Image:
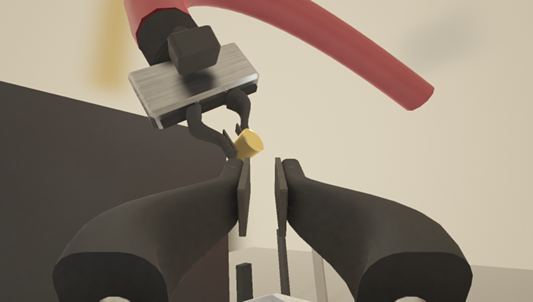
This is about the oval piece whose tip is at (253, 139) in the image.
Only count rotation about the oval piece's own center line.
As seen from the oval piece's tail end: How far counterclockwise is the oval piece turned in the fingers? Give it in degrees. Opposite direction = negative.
-14

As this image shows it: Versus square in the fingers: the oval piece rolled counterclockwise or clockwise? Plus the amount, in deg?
14 degrees counterclockwise
